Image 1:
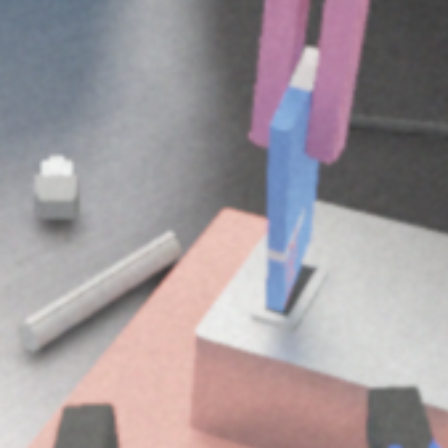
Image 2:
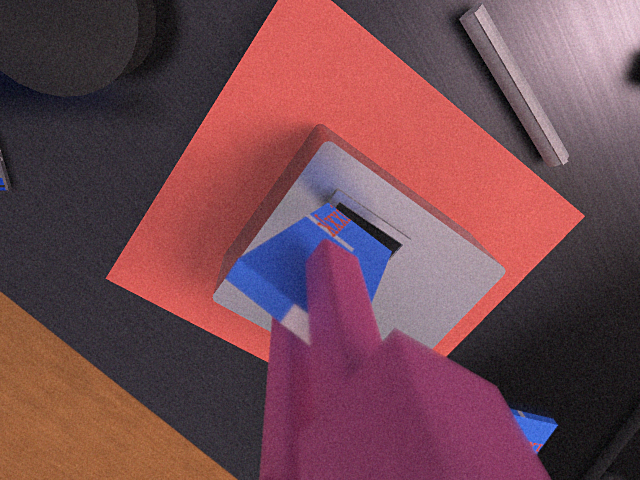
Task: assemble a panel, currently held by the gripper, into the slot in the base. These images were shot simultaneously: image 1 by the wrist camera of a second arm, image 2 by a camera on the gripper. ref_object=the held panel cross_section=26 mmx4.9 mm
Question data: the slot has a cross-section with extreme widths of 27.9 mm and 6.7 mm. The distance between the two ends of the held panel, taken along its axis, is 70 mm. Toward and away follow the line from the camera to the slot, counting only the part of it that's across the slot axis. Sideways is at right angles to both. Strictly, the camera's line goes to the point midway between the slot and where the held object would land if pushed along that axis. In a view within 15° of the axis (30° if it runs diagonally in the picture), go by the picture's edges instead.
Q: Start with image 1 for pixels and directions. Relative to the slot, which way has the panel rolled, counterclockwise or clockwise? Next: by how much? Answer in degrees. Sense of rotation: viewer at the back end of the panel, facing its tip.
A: Counterclockwise, 1.6°
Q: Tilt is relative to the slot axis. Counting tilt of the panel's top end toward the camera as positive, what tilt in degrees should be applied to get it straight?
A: -21.6°
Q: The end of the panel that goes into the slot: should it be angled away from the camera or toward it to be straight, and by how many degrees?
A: Toward the camera, 21.6°
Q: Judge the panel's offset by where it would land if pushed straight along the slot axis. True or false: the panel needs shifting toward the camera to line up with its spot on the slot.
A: False
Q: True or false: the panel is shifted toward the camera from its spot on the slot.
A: True
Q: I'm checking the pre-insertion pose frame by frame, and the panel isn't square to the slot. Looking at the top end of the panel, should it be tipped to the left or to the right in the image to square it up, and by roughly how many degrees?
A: To the right, about 2.5°
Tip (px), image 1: [288, 272]
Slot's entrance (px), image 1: [292, 287]
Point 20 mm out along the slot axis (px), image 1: [300, 227]
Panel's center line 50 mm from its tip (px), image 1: [295, 148]
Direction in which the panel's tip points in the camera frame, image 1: [-0.01, 0.56, 0.83]
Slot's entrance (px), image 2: [365, 231]
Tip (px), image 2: [355, 232]
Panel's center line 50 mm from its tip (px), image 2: [315, 279]
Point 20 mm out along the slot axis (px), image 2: [376, 257]
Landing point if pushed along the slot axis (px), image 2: [351, 222]
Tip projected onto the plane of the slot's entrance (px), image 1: [285, 298]
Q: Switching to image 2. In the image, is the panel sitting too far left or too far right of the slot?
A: Left
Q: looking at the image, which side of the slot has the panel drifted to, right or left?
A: left
